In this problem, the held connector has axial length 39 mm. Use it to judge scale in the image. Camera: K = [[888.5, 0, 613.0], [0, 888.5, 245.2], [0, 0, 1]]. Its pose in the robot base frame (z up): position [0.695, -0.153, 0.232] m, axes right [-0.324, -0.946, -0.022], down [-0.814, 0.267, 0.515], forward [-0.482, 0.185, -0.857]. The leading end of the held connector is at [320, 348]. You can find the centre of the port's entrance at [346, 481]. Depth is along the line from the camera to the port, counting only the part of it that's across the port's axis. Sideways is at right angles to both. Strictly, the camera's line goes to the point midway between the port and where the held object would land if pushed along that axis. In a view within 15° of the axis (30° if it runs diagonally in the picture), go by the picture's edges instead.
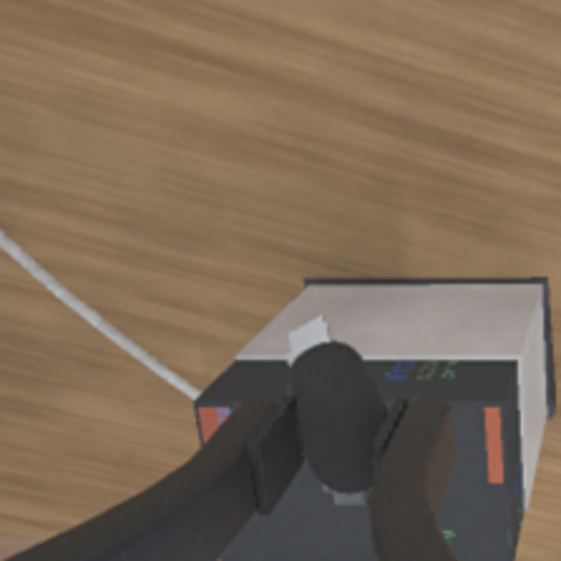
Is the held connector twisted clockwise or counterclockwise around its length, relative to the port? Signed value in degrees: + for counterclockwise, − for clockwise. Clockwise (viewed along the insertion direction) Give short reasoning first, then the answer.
Across its tip, its midline runs from [298, 361] to [341, 336]
Matched to the port, that would run from [295, 353] to [344, 344]
So it's rolled about 23° counterclockwise
Answer: 23

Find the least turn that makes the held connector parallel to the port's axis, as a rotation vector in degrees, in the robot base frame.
[-23, 8, 6]

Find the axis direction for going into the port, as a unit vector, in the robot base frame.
[-0.23, 0.07, -0.97]

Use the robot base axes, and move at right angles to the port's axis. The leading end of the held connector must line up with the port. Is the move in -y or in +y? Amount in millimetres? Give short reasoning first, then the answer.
Move right ≈ 19.8 mm, along [-0.78, -0.60, 0.14]
Move away from the camera ≈ 43.8 mm, along [-0.58, 0.79, 0.19]
y: 19.8 × -0.6 + 43.8 × 0.79 = 22.7 mm
Answer: +y, 22.7 mm

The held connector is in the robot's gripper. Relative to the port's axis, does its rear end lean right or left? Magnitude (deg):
Right, 21 deg

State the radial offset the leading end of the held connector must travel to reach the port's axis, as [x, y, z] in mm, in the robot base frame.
[-40.8, 22.8, 11.3]

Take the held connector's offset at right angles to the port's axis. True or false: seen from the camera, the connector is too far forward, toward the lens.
True

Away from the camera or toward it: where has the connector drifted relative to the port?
Toward it
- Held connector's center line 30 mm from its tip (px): [343, 421]
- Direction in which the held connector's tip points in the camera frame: [-0.41, -0.28, 0.87]
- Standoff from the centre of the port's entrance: 29.8 mm
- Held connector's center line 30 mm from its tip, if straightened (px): [254, 427]
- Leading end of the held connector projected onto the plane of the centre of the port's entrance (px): [366, 293]
